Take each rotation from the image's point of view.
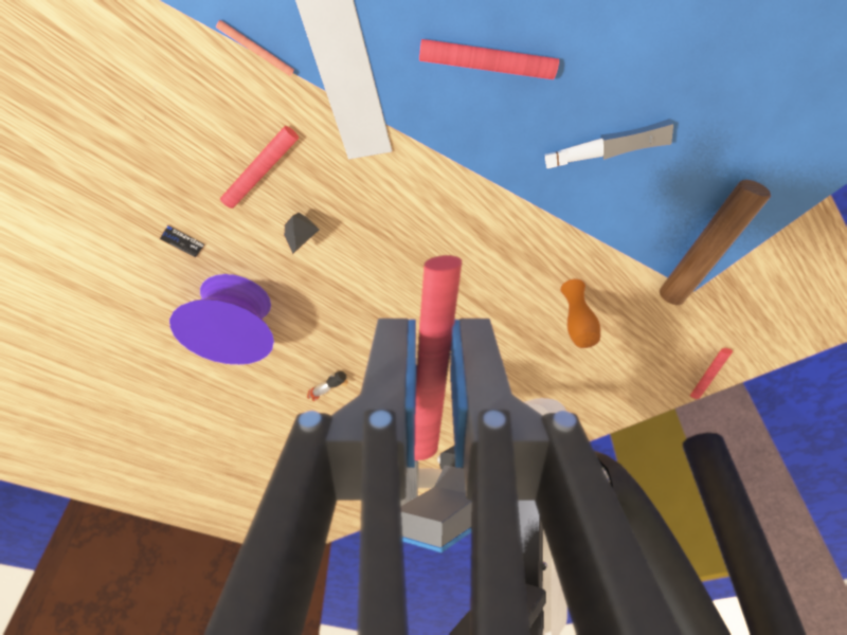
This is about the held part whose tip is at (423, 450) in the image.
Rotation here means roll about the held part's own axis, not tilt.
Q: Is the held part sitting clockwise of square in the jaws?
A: no

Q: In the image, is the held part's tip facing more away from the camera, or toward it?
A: away
